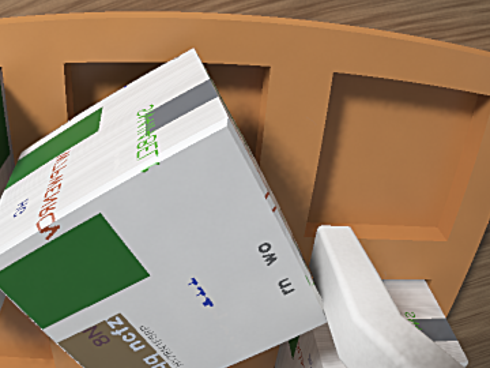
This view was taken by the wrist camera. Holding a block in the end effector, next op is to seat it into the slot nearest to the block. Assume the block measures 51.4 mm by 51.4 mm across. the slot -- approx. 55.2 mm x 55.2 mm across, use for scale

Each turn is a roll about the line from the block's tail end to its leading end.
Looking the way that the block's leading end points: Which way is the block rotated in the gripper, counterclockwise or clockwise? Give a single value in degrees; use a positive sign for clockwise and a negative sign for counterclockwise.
-30.6

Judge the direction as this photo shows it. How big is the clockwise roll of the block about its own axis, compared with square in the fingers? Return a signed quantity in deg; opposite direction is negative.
-30.6
